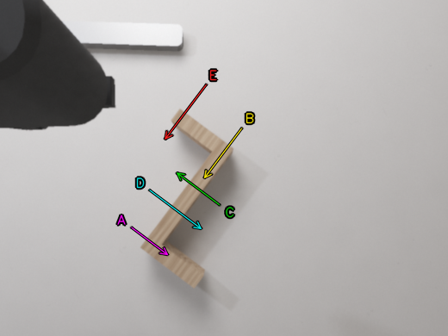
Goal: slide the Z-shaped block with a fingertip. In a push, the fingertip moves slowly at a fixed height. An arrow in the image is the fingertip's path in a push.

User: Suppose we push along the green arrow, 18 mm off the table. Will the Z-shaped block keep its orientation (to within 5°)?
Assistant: No
